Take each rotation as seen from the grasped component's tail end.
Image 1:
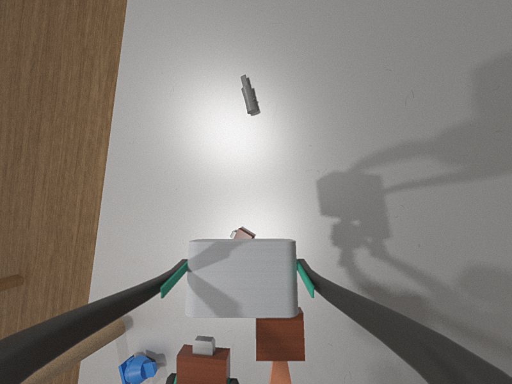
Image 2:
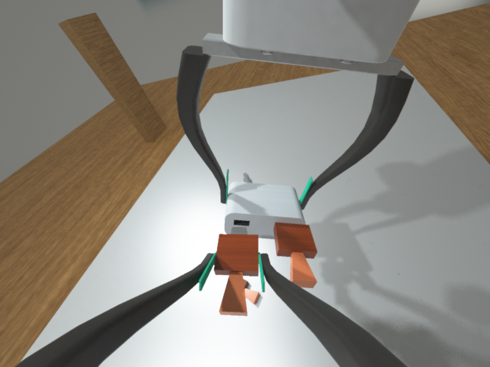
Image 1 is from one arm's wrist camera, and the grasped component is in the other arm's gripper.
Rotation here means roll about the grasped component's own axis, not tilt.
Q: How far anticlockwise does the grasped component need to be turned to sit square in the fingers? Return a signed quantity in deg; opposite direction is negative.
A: 0
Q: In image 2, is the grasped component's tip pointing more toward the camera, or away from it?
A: away
